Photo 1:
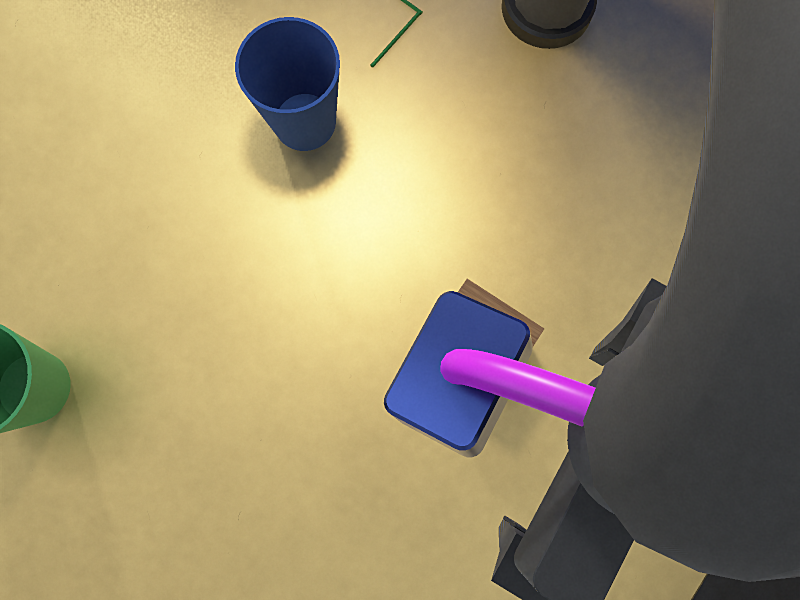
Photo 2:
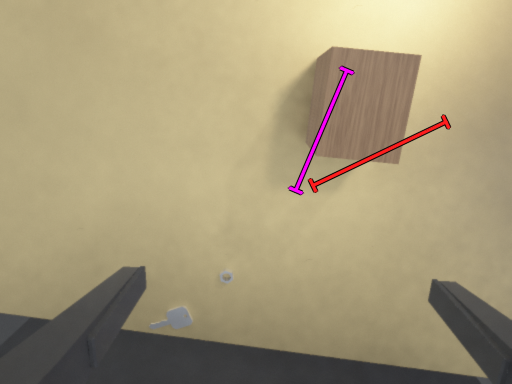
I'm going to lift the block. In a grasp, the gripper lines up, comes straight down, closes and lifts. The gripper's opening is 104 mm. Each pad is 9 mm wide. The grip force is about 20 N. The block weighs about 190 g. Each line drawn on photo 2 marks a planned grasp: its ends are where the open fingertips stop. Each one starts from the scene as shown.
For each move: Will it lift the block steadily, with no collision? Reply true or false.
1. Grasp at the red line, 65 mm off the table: false
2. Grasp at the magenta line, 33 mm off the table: false
